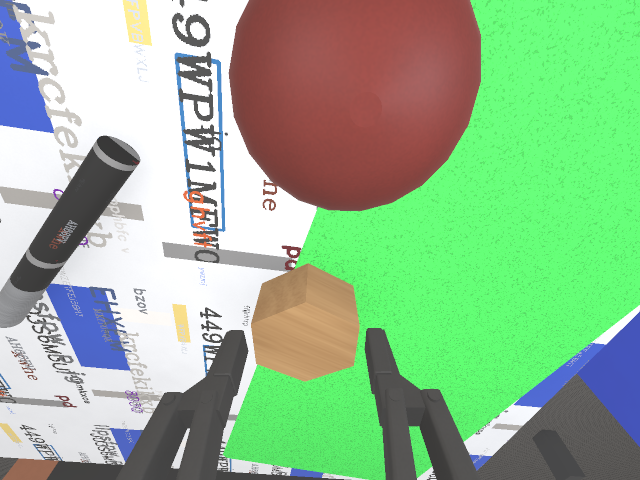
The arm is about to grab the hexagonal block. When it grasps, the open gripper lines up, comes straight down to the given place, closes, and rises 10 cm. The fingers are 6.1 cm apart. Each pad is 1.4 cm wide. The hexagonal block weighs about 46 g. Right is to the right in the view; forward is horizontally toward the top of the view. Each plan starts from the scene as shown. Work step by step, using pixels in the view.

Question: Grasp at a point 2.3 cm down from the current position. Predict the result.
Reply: Open fingertips: (255, 308) and (359, 306)
Their height above the table: 0.8 cm
Way in: clear.
The fingers overlap it by 2.3 cm from their tips.
Width at the pads: 5.3 cm
Once gripped, the pads press on it head-on.
Weight: about 46 g
Center of mass: (306, 323), 0.5 cm horizontally from the middle of where it's gripped
The pads can hold that.
Answer: It's held firmly, and lifts cleanly.

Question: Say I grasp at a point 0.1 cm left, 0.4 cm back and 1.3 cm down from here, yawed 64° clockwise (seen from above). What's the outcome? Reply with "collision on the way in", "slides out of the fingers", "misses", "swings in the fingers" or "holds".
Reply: Open fingertips: (275, 289) and (328, 356)
Their height above the table: 1.8 cm
Way in: clear.
The fingers overlap it by 1.3 cm from their tips.
Width at the pads: 5.3 cm
Once gripped, the pads press on it head-on.
Weight: about 46 g
Center of mass: (306, 323), 0.1 cm horizontally from the middle of where it's gripped
The pads can hold that.
Answer: holds
